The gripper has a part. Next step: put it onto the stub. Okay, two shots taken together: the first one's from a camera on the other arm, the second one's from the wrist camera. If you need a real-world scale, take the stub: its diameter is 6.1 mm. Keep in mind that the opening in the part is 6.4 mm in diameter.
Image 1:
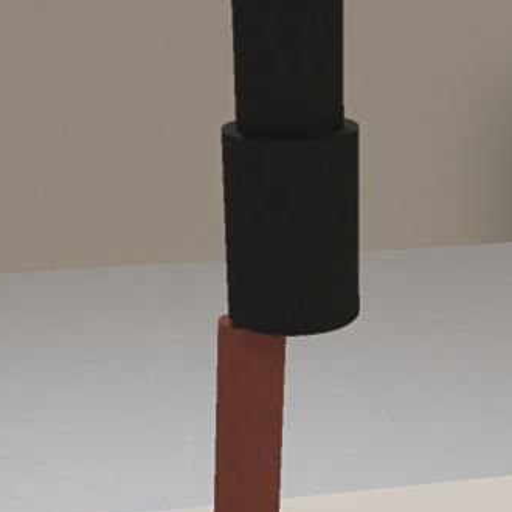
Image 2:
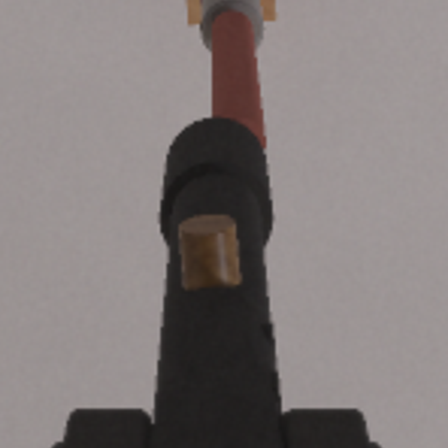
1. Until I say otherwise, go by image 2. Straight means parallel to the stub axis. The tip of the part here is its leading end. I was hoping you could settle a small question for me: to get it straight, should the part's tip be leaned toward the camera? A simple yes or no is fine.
Yes

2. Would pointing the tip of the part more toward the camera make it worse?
No

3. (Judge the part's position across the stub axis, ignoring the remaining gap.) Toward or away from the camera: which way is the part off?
Away from the camera

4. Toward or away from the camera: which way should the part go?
Toward the camera
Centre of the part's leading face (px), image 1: (293, 315)
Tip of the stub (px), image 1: (252, 320)
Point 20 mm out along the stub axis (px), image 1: (259, 90)
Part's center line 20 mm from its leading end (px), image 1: (289, 86)
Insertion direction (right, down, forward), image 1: [-0.04, 0.94, 0.34]
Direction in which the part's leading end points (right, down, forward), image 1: [0.02, 0.92, 0.40]
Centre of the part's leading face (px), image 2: (216, 167)
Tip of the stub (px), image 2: (239, 143)
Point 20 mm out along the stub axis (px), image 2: (244, 219)
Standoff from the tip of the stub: 0.7 mm
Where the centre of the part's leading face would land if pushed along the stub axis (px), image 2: (216, 164)
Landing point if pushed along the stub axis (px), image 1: (293, 322)
